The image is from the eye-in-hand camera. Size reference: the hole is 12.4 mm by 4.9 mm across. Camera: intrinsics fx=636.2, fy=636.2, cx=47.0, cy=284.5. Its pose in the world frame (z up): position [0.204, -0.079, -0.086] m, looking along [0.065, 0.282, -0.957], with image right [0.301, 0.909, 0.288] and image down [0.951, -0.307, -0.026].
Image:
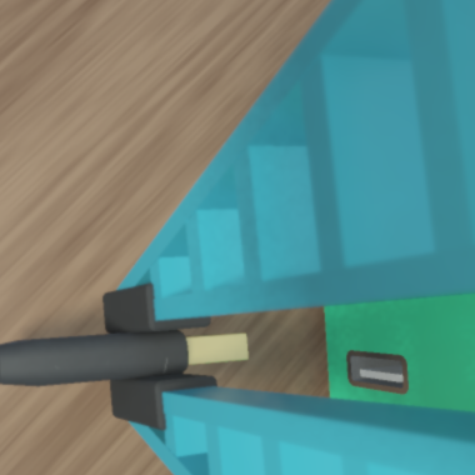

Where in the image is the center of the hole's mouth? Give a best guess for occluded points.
x=375, y=371
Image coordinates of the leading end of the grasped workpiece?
x=228, y=346
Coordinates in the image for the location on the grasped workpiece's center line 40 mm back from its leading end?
x=6, y=363
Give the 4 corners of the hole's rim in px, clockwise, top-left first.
x=350, y=355, x=402, y=361, x=403, y=388, x=352, y=380
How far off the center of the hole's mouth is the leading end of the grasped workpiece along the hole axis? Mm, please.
30.8 mm
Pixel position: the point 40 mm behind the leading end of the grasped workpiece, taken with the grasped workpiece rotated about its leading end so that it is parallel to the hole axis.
x=6, y=366
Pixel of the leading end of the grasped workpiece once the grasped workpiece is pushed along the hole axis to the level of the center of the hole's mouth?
x=370, y=333
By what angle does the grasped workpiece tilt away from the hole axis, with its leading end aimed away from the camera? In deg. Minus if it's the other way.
0
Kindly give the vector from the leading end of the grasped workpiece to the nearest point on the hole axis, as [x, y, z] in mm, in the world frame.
[6.9, -1.8, 0.7]
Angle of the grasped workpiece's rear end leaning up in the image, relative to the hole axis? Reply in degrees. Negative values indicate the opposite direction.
1
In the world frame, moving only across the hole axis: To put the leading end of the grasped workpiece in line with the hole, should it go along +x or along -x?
+x
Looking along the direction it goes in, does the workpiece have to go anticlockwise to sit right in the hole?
No
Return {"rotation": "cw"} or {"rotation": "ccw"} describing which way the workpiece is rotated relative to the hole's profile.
{"rotation": "ccw"}
